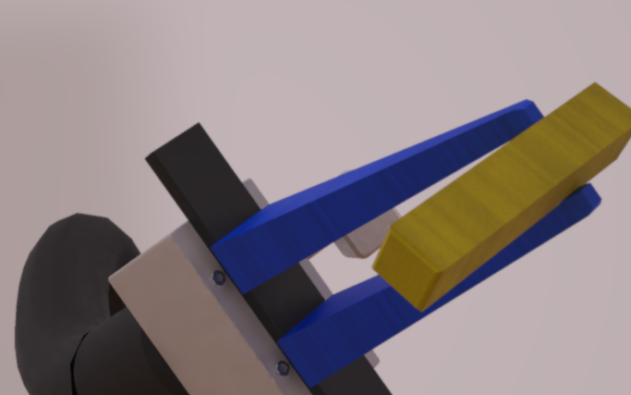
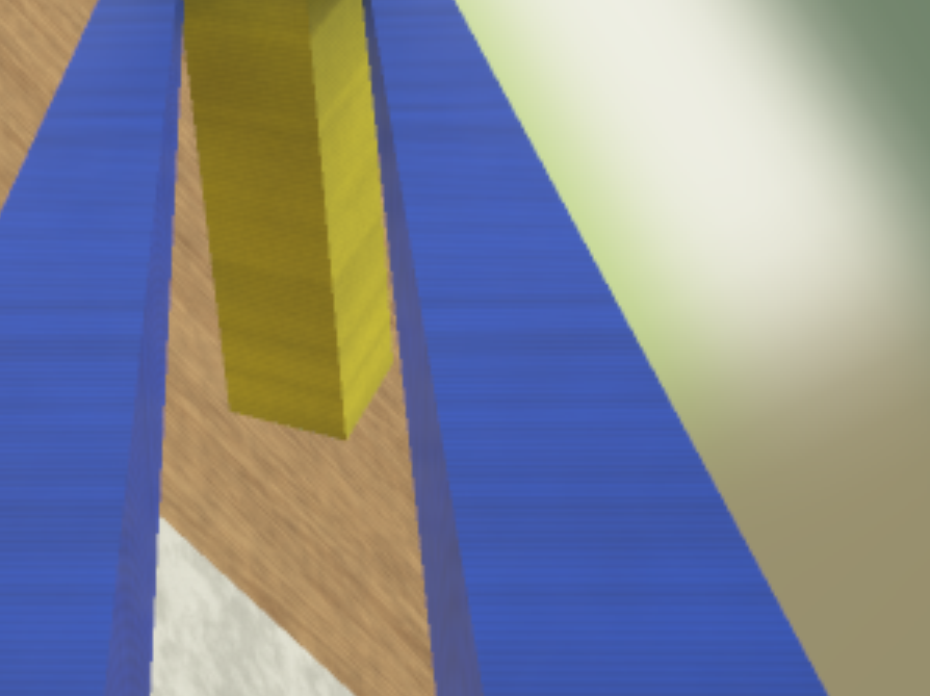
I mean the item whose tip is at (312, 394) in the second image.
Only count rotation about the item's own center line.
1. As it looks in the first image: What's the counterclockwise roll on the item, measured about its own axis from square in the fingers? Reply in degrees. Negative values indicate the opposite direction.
25
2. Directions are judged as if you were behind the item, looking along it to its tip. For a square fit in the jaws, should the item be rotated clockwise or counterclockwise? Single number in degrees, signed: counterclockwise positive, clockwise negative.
25
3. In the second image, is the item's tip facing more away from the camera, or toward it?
away
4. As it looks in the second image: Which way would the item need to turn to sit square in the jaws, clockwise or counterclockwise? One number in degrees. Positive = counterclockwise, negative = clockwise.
25
